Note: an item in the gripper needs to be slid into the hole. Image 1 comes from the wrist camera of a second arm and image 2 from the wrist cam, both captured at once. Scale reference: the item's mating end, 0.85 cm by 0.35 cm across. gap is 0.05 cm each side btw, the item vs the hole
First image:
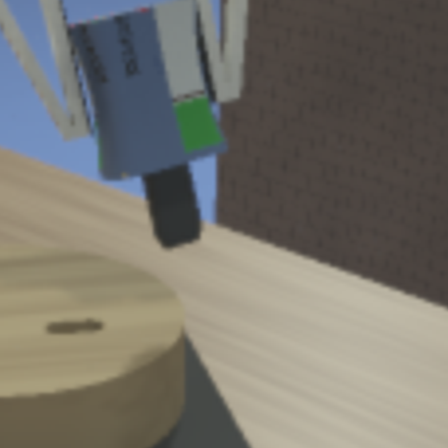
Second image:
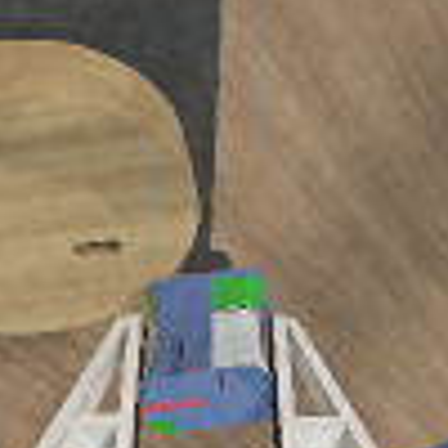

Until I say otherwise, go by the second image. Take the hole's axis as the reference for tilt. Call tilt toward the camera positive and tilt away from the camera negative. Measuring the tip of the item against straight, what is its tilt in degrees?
-15°
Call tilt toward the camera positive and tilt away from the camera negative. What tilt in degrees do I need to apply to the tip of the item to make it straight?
+15°
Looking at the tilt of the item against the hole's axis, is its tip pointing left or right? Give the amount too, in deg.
9° right
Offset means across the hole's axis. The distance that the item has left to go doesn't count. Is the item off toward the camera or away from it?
toward
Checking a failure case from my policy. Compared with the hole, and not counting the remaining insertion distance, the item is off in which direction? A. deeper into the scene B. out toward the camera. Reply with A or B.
B
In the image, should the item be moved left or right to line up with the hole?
Left
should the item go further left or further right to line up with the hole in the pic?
further left
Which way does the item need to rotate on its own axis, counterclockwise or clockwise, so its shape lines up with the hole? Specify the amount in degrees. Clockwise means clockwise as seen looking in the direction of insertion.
Hard to tell from this view: probably between 38° clockwise and 3° clockwise. A closer look or another angle would help.
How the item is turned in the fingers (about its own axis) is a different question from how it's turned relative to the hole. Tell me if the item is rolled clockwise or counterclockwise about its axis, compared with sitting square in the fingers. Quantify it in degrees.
Can't tell exactly from this view: somewhere between 9° clockwise and 27° counterclockwise. A closer look or another angle would help.
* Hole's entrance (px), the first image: (74,326)
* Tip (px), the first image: (181,244)
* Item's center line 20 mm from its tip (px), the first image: (154,123)
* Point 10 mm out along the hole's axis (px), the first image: (73,269)
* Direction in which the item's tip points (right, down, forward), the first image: [0.22, 0.92, 0.33]
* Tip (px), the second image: (208,257)
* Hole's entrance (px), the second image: (97,250)
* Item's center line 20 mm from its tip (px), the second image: (208,326)
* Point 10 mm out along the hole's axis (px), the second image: (104,291)
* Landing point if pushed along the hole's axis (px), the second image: (198,215)
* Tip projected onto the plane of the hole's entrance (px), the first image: (181,301)
